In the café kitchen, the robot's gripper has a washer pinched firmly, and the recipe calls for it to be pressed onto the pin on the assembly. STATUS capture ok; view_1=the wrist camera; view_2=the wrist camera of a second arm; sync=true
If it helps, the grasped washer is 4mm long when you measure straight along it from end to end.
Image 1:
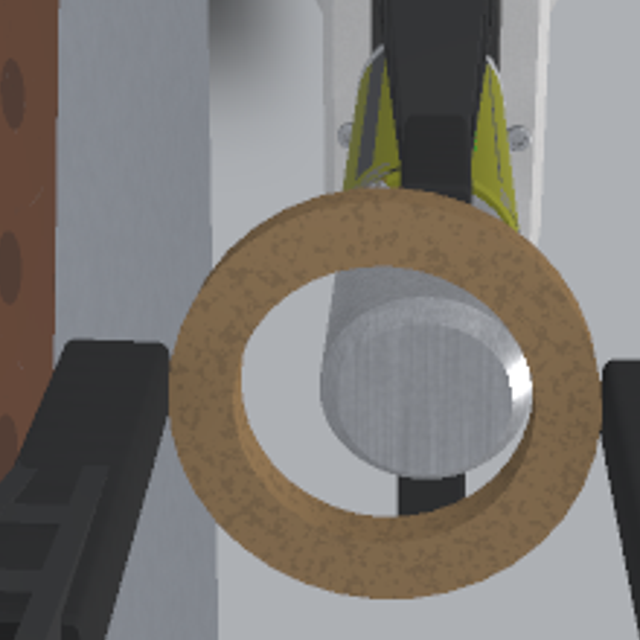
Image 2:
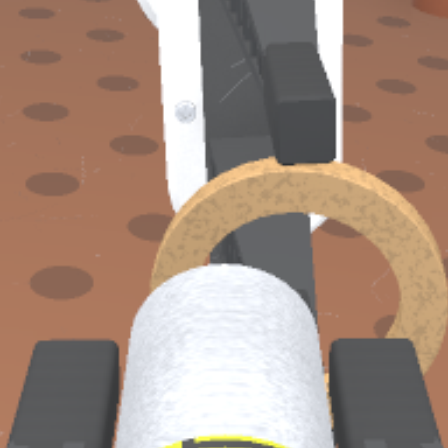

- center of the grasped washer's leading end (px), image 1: x=386, y=386
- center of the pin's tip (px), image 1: x=424, y=400
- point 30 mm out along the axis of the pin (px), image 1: x=421, y=604
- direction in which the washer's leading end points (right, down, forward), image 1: [0.04, -0.23, 0.97]
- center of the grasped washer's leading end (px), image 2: x=297, y=306
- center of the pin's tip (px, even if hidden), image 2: x=224, y=336
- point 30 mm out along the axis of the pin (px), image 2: x=223, y=219
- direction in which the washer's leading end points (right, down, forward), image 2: [-0.10, 0.32, -0.94]
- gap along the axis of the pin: 12.2 mm
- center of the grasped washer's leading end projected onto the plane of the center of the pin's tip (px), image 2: x=303, y=361
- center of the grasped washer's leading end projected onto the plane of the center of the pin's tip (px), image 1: x=390, y=319
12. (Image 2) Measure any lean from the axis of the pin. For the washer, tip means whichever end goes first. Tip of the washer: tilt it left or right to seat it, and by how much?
Right by 6°
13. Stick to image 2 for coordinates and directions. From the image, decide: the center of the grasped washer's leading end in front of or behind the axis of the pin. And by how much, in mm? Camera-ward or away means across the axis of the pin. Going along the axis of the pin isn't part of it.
behind, 4.2 mm
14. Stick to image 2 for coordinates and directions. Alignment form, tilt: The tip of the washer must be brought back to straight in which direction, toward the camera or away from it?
The tip must be brought back 2° away from the camera.
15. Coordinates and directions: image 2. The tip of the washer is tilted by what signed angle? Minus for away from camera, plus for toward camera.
+2°
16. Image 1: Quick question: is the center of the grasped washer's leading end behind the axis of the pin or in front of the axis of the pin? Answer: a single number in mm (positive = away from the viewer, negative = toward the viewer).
-9.6
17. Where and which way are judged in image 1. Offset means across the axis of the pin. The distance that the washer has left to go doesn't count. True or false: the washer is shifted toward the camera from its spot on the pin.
True
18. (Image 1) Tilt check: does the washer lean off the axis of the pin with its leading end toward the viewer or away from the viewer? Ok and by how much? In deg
away, 6°
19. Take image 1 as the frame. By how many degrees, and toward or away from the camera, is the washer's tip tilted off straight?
6 degrees, away from the camera.
